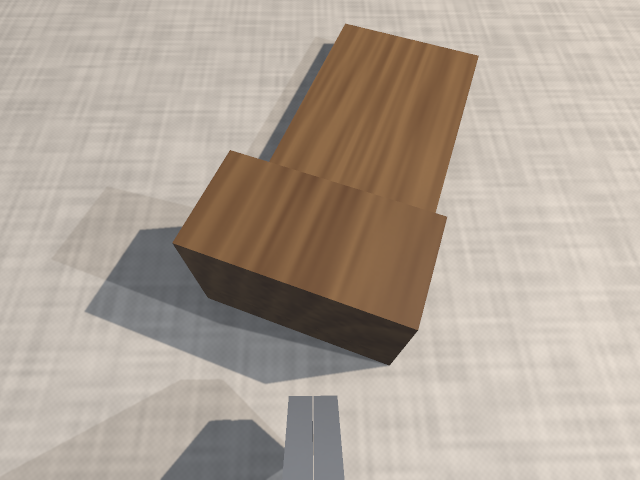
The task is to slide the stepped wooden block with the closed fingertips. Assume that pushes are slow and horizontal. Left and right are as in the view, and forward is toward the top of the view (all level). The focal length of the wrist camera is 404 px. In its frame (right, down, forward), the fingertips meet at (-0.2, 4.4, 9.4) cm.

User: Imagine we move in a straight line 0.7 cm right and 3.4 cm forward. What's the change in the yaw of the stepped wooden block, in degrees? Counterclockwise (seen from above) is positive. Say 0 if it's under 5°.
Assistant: 0

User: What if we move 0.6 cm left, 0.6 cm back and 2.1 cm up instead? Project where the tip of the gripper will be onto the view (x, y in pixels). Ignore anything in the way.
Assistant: (277, 461)

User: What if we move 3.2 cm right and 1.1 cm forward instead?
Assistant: (443, 379)
